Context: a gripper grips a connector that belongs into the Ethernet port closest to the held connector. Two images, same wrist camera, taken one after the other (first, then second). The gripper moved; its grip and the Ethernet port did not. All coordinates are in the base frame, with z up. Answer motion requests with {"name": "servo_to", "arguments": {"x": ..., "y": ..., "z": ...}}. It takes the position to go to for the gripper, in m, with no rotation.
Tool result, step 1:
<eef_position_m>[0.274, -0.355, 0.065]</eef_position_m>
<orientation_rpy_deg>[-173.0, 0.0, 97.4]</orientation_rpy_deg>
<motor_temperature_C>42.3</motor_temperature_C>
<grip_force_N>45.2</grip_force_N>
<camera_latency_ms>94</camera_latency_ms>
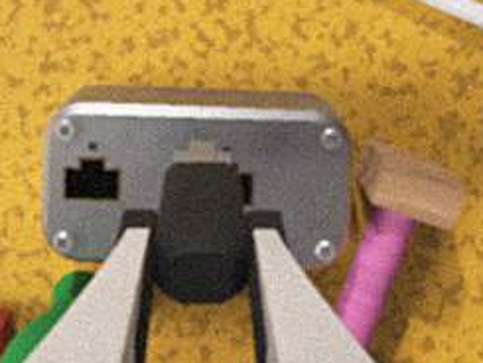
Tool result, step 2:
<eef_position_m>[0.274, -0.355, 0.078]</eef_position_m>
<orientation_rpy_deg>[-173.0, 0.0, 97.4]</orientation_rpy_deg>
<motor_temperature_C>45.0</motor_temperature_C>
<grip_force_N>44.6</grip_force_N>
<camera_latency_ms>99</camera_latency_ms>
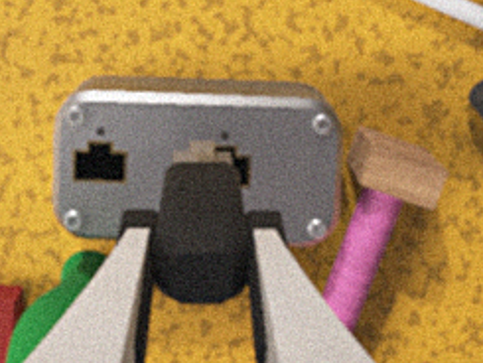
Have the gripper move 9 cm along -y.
{"name": "servo_to", "arguments": {"x": 0.274, "y": -0.445, "z": 0.078}}
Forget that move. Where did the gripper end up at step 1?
[0.274, -0.355, 0.065]
